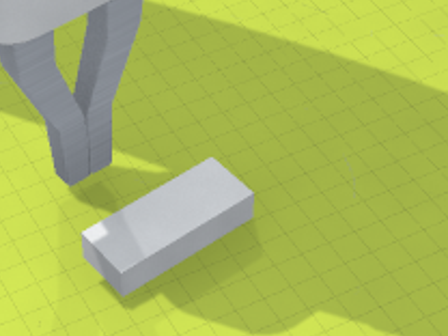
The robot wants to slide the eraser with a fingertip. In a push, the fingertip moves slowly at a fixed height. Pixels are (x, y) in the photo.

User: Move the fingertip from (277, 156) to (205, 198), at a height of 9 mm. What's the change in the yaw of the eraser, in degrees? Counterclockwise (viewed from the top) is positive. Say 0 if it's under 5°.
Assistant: 0
